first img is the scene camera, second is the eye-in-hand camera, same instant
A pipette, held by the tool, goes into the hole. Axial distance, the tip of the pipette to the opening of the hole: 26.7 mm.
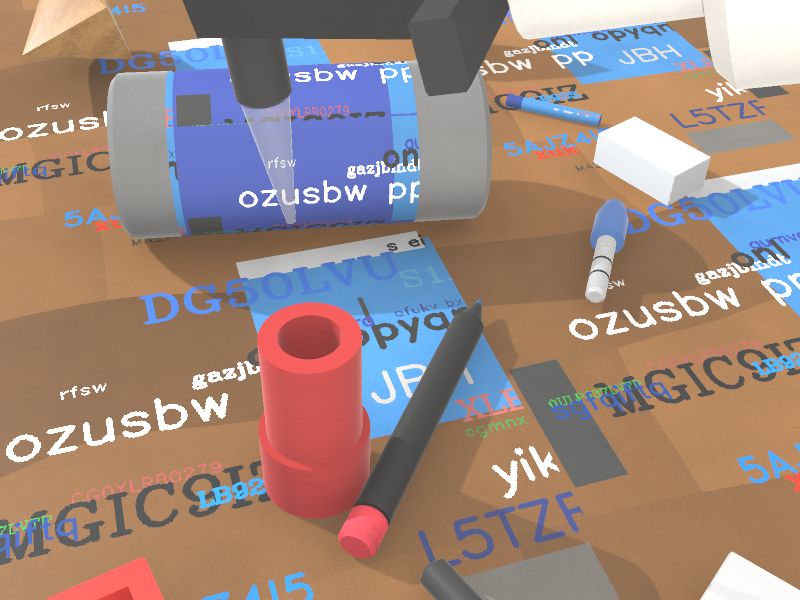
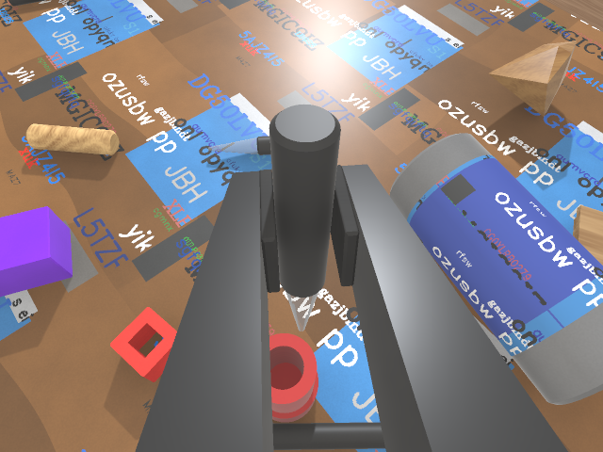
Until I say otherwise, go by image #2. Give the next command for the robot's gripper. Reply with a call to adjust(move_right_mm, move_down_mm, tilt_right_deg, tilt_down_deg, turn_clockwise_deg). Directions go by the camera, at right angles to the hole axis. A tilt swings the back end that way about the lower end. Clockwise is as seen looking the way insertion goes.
adjust(-6.2, 6.4, 0, 8, 0)
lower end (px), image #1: [291, 221]
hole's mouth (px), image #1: [309, 336]
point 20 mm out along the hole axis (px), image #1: [306, 269]
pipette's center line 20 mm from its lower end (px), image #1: [273, 140]
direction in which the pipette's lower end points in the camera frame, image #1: [0.11, 0.78, 0.61]
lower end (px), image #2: [301, 328]
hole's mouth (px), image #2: [283, 367]
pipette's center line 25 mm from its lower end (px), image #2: [302, 288]
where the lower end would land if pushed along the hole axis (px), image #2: [300, 348]
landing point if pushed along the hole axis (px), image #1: [296, 312]
